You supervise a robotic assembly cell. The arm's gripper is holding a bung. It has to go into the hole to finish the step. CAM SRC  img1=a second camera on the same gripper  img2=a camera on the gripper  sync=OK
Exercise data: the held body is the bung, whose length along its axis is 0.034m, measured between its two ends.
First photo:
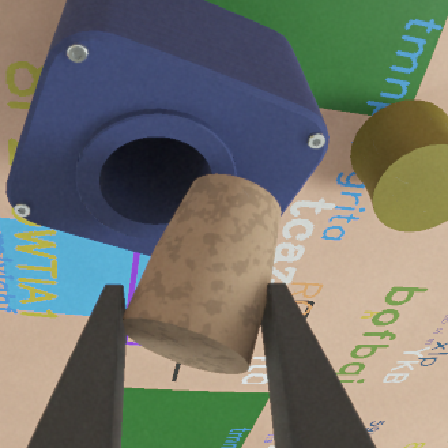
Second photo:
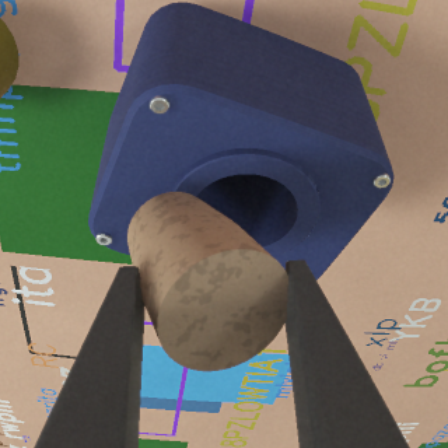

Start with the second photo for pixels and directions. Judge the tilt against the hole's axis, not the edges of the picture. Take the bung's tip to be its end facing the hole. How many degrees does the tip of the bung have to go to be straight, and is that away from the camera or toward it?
20°, toward the camera

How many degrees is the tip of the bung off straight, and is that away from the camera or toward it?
20°, away from the camera

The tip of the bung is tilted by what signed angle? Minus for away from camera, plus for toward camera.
-20°

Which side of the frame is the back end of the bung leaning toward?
Right

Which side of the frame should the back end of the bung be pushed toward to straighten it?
Left

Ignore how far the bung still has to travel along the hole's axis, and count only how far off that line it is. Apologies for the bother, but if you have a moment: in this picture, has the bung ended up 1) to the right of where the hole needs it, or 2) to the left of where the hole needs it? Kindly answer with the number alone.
2

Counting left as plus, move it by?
-17.1 mm
